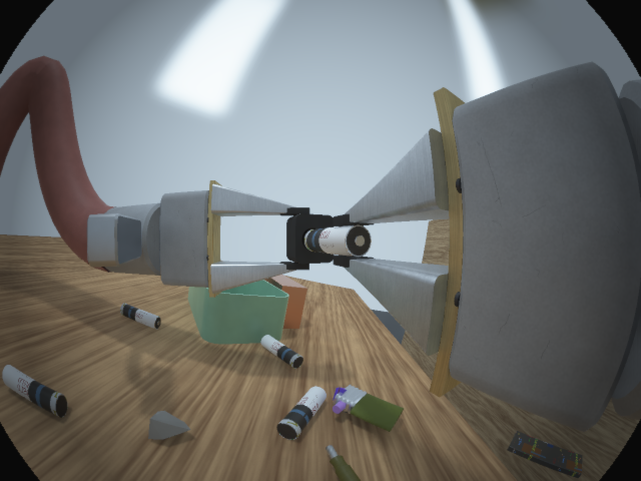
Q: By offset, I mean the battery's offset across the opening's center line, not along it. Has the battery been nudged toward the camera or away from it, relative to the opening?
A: Toward it
